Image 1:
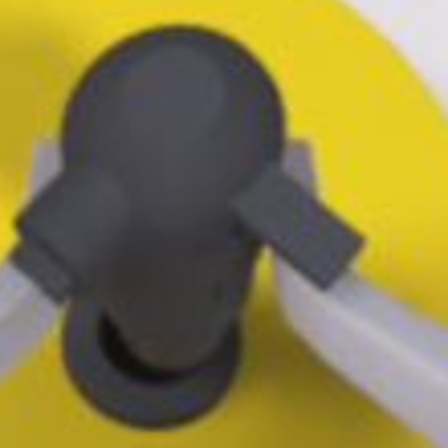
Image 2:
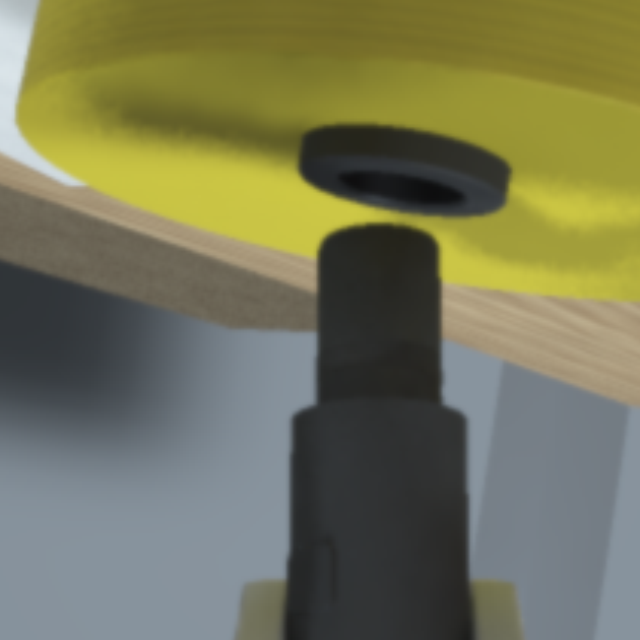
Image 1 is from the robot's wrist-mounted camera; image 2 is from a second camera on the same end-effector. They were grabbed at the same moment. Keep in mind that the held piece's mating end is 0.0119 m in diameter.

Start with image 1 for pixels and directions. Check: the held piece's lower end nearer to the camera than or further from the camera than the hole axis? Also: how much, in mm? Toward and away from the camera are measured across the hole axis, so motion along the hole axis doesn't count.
1 mm nearer

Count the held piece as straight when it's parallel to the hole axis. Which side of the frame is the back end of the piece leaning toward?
Left

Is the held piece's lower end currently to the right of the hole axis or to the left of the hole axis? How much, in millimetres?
1 mm right

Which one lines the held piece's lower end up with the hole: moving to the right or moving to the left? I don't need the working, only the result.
left

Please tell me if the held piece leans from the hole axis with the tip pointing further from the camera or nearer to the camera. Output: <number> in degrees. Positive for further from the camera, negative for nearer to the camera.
+12.5

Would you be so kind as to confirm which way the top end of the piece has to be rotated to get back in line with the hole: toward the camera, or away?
Away

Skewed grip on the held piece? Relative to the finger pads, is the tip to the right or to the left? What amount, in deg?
0.0 degrees

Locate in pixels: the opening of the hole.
(154, 331)

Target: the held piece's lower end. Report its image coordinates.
(173, 317)

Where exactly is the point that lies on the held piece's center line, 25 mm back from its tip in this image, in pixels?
(173, 242)

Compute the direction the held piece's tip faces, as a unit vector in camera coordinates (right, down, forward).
[0.00, 0.49, 0.87]

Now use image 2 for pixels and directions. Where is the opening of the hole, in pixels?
(400, 190)

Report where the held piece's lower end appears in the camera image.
(379, 244)

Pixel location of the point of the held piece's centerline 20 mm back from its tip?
(379, 445)

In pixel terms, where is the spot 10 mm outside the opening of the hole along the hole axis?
(384, 289)

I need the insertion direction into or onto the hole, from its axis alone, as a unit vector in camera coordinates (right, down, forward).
[0.16, -0.98, 0.08]

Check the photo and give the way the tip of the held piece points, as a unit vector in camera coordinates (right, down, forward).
[0.00, -0.97, 0.26]

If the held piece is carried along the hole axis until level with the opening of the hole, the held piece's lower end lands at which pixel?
(388, 185)

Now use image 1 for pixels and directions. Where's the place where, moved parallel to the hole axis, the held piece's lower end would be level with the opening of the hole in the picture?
(164, 340)
